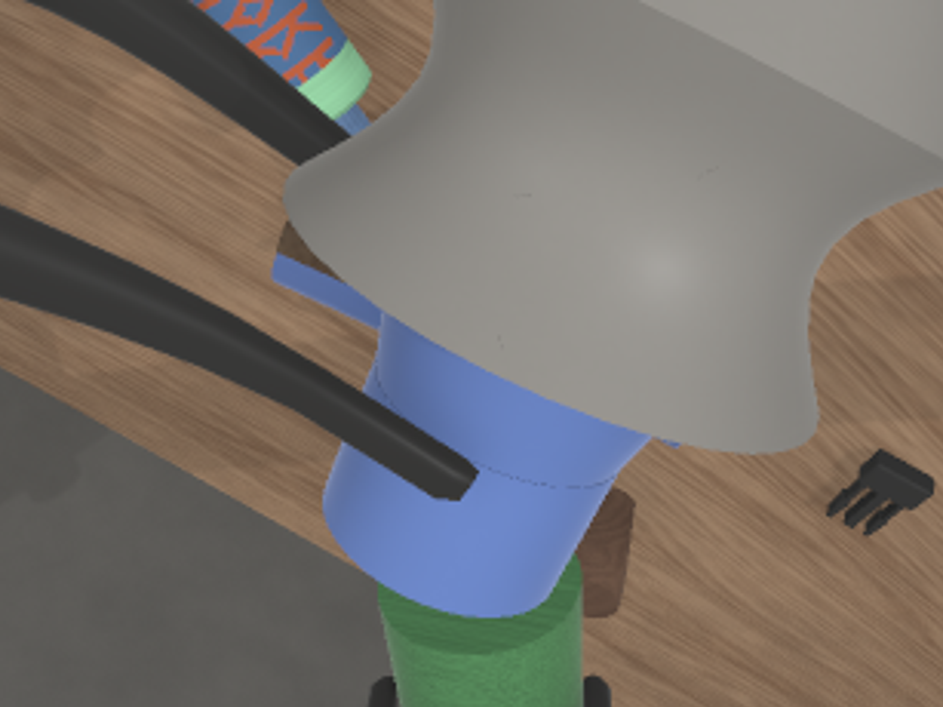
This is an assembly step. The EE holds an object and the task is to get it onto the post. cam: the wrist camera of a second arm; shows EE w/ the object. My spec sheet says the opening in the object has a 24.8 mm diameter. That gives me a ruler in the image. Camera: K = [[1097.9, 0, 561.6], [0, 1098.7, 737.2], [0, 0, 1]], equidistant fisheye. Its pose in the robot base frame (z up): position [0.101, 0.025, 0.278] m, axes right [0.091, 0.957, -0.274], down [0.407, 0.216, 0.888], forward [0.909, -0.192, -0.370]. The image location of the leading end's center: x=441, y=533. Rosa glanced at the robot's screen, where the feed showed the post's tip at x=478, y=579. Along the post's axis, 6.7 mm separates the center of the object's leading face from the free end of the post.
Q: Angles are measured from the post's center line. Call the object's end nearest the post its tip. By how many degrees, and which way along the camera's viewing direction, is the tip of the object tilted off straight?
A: 4.4° toward the camera
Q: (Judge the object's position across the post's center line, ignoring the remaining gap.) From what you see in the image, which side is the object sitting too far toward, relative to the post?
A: The left
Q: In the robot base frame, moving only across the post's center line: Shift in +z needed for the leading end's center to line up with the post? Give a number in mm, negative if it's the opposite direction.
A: -0.3
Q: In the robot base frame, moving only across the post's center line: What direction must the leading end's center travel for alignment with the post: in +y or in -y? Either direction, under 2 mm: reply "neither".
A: +y
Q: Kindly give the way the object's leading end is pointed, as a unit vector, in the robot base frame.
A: [0.80, -0.38, 0.46]
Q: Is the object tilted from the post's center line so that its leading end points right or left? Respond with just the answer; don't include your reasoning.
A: left
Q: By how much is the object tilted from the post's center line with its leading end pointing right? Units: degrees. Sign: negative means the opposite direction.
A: -26.8
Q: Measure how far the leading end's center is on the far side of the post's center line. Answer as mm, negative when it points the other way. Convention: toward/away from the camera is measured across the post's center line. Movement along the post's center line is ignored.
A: 1.3
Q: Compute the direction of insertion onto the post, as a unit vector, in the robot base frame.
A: [0.97, 0.00, 0.24]
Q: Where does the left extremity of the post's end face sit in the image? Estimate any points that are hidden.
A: x=377, y=592
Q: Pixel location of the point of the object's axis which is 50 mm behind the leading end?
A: x=637, y=136
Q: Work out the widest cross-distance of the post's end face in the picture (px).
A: 205 px
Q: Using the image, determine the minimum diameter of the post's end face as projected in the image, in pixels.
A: 142 px
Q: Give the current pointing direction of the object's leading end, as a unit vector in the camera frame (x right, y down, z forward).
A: [-0.42, 0.65, 0.63]
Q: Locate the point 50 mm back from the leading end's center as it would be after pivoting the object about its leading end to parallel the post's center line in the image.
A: x=389, y=115
